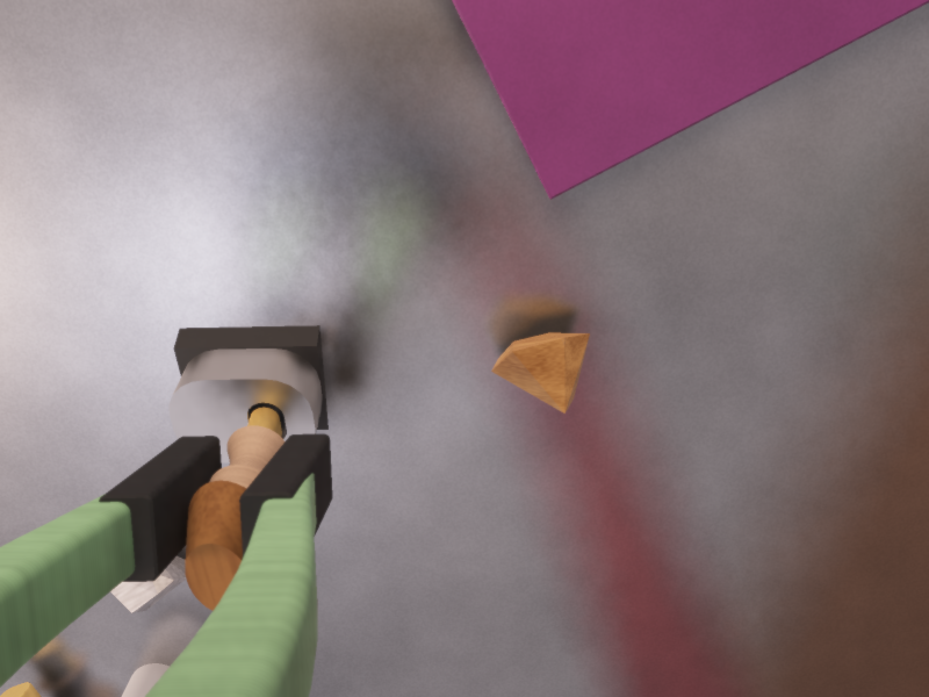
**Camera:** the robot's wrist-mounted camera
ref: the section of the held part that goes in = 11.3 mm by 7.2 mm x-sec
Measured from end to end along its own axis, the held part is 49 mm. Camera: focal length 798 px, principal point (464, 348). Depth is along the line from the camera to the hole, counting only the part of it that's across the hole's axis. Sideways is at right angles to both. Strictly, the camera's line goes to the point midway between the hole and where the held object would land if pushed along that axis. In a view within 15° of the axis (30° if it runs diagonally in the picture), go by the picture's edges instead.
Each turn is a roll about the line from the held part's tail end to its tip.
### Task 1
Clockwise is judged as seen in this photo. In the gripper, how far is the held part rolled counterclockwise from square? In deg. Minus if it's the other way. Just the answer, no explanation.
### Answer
0
